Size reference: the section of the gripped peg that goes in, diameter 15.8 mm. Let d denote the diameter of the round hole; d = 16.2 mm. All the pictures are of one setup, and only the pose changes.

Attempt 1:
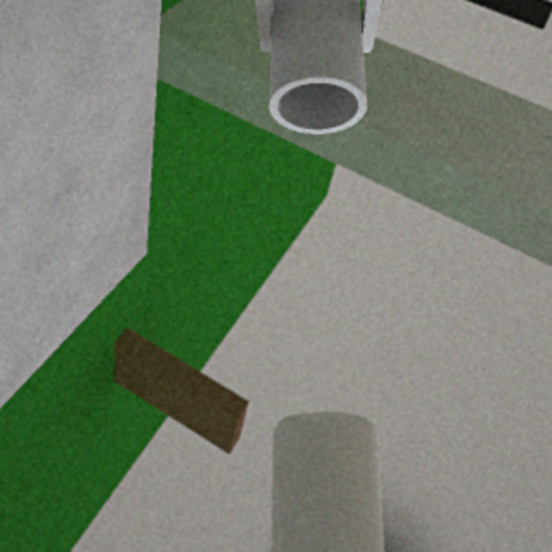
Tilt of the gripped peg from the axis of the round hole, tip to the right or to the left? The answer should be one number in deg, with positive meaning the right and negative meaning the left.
0

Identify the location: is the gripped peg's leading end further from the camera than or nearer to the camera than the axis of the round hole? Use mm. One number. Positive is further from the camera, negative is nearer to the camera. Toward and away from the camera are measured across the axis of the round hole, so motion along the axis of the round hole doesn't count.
0.0

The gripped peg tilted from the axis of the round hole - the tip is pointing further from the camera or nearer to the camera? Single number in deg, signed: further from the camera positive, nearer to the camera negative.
0
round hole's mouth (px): (318, 107)
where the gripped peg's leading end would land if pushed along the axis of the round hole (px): (318, 107)

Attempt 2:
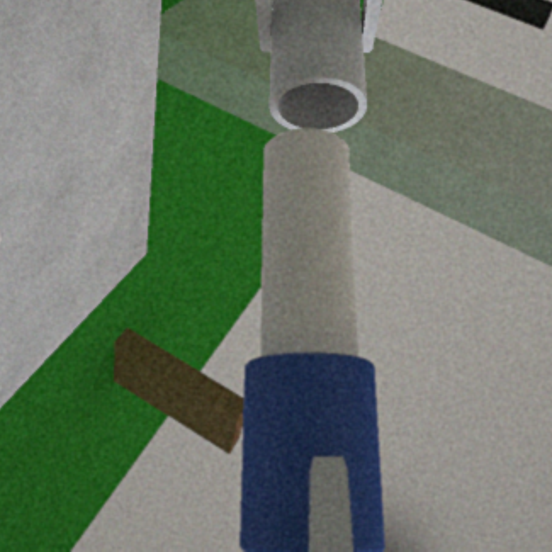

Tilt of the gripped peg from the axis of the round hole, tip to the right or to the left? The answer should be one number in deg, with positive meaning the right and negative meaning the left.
0

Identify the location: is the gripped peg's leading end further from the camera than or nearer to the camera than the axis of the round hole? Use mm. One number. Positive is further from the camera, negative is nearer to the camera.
-3.7

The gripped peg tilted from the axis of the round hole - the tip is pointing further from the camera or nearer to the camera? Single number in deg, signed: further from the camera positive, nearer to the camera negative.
-6
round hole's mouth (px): (318, 107)
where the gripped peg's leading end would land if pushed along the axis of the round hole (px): (305, 96)

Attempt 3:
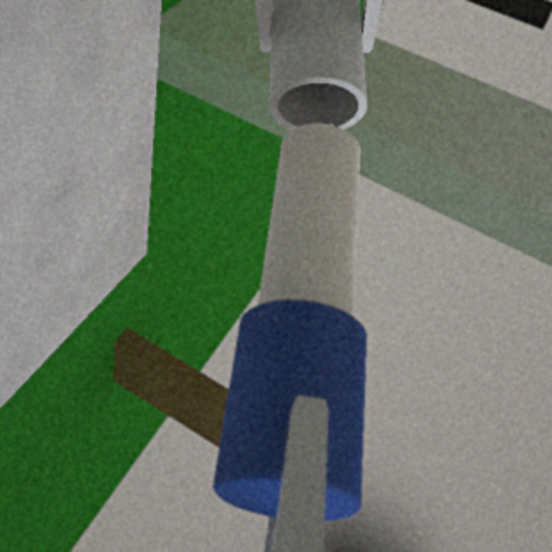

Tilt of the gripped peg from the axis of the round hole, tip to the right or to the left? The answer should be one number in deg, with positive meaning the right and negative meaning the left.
5

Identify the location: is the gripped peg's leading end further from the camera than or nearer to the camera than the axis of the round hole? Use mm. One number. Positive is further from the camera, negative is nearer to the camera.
4.3

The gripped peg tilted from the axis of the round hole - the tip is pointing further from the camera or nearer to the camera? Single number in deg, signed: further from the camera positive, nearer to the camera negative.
8
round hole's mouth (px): (318, 107)
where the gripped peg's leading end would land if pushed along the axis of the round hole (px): (320, 119)

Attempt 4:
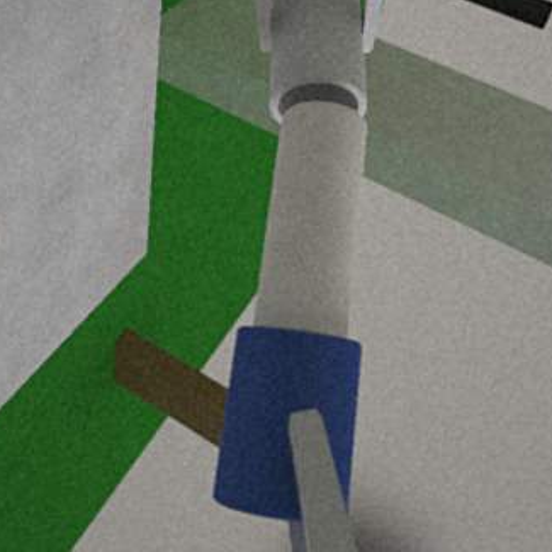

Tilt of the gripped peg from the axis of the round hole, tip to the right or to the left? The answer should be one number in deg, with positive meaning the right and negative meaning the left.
8

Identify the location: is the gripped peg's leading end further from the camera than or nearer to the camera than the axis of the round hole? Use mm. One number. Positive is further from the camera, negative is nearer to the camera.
-7.6

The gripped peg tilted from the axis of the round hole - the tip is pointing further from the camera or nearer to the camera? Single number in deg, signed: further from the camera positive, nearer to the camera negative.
-13
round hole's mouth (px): (318, 107)
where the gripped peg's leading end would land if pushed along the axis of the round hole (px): (324, 84)

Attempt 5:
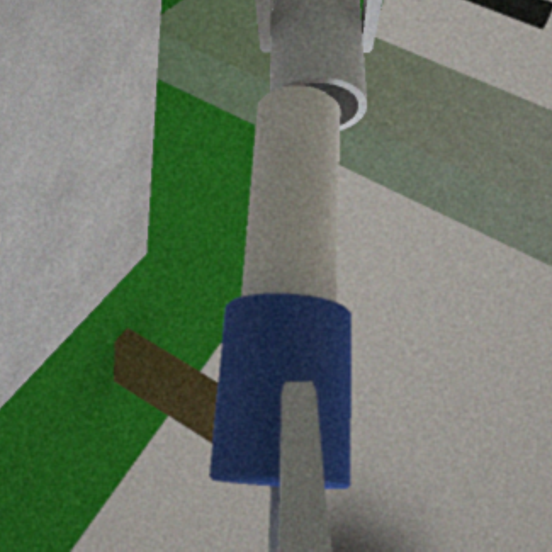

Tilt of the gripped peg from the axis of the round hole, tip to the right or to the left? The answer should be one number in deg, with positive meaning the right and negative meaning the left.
3

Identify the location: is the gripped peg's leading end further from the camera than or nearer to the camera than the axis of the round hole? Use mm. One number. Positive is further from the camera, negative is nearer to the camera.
-5.4

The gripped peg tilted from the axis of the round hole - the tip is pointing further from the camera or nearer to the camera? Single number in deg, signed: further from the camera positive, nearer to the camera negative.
-5
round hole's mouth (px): (318, 107)
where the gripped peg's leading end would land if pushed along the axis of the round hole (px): (299, 91)

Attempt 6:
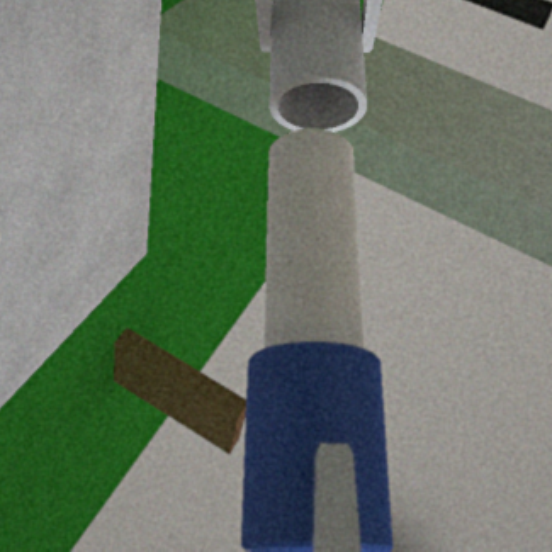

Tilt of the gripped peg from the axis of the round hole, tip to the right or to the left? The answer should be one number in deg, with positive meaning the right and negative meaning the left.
0

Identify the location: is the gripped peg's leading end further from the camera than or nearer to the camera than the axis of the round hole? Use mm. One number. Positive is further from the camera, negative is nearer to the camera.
-2.6

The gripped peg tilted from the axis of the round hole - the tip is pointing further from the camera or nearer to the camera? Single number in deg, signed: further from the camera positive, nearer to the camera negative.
0
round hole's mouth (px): (318, 107)
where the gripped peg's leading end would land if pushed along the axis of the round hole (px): (310, 100)
